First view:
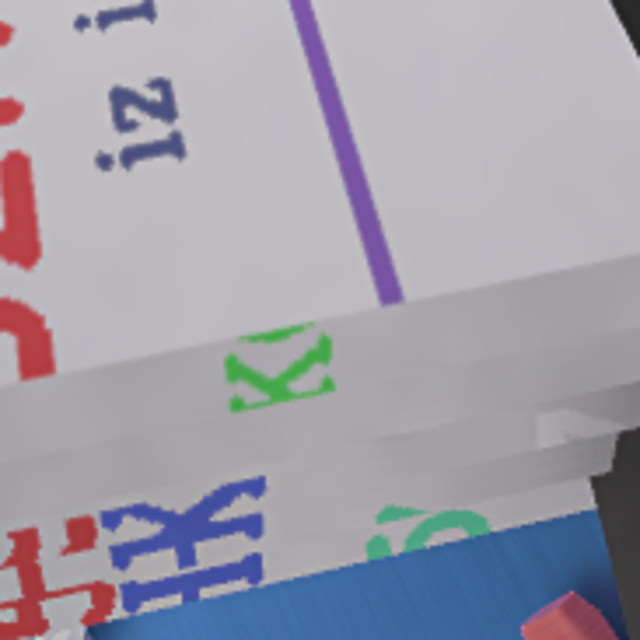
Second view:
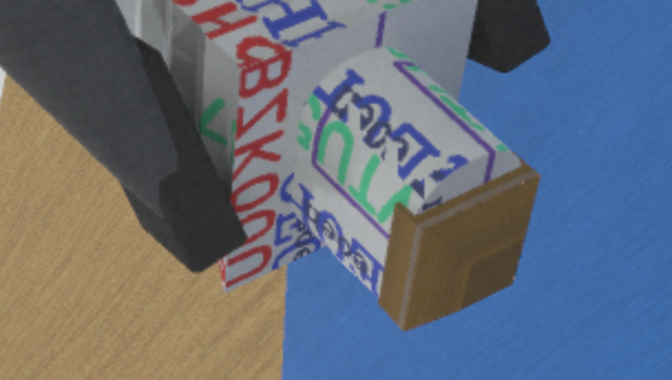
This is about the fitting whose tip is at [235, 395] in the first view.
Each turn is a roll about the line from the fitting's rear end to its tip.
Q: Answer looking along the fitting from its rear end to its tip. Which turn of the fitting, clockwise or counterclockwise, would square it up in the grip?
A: Clockwise
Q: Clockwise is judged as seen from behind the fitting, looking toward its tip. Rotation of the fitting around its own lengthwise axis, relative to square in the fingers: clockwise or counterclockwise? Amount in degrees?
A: Counterclockwise, 15°
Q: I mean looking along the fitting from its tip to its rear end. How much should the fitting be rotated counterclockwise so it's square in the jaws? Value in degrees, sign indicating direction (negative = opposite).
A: 15
